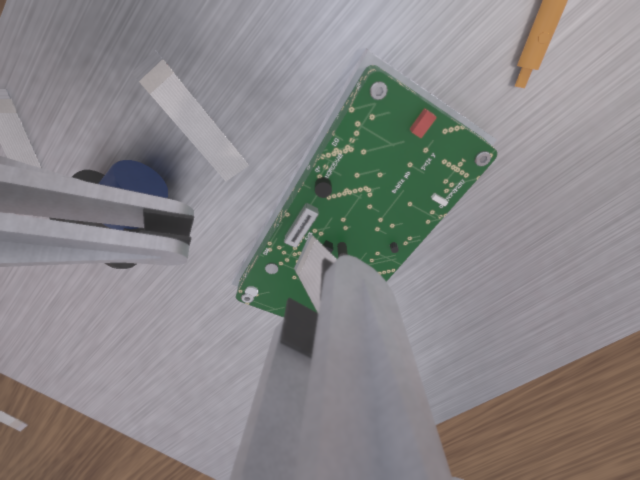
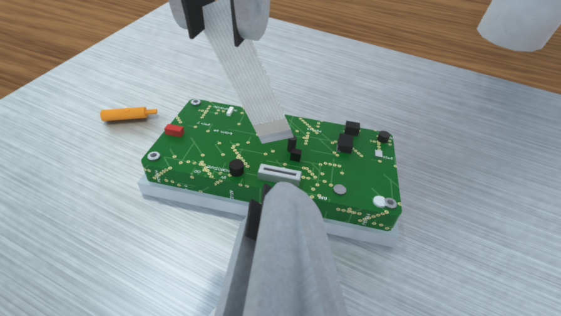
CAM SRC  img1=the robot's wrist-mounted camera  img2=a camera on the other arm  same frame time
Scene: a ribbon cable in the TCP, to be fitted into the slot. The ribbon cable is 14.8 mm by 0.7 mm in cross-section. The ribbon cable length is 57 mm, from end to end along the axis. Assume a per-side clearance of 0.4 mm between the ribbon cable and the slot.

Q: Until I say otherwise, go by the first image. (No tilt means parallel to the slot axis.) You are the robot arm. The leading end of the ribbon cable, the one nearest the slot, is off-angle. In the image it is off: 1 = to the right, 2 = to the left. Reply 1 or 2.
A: 2
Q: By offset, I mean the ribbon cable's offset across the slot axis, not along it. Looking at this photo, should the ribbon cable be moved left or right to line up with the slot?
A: It should be moved left.
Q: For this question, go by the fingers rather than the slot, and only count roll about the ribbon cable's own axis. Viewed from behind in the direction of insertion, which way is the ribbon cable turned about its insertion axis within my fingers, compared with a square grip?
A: Anticlockwise
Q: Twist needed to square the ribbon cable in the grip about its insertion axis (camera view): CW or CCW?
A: CW
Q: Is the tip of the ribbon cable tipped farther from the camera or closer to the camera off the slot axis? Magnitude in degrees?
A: Farther, 24°
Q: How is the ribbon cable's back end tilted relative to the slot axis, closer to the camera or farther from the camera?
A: Closer
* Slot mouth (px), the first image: (300, 229)
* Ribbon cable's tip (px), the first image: (302, 251)
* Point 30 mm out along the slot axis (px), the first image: (298, 275)
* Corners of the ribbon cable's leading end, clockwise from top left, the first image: (310, 233), (311, 234), (295, 269), (294, 268)
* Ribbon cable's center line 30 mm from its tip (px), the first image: (319, 275)
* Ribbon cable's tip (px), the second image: (277, 140)
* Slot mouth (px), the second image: (280, 171)
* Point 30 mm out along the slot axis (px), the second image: (285, 118)
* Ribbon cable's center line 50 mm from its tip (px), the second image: (222, 24)
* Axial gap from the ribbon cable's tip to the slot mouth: 18.3 mm
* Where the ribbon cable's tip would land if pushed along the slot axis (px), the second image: (275, 170)
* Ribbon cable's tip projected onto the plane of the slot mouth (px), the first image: (303, 225)
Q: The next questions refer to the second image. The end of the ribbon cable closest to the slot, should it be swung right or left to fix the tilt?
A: It should be swung left.
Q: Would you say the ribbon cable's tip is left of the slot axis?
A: Yes
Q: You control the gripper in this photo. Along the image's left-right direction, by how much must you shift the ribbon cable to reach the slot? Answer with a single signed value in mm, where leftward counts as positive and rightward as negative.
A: -2.3 mm
